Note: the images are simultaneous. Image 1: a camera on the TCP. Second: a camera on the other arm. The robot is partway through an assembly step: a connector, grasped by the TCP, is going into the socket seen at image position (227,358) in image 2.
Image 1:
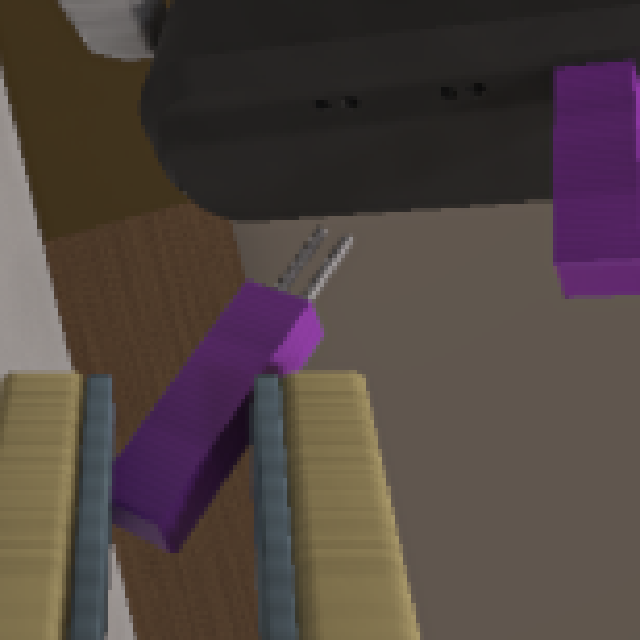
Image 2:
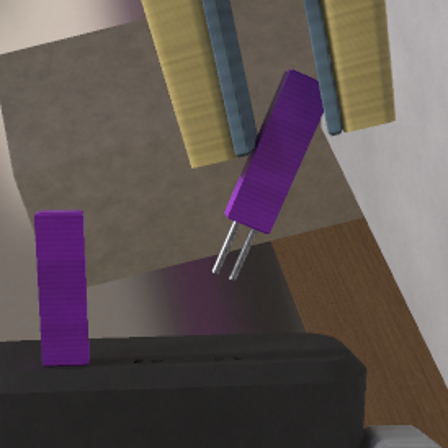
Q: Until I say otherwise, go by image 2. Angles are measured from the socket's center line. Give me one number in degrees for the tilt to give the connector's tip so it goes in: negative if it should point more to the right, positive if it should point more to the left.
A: -23°
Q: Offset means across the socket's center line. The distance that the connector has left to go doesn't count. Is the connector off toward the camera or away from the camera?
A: away from the camera
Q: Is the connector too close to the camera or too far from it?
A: Too far
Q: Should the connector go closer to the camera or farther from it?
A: Closer
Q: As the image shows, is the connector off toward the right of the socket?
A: No
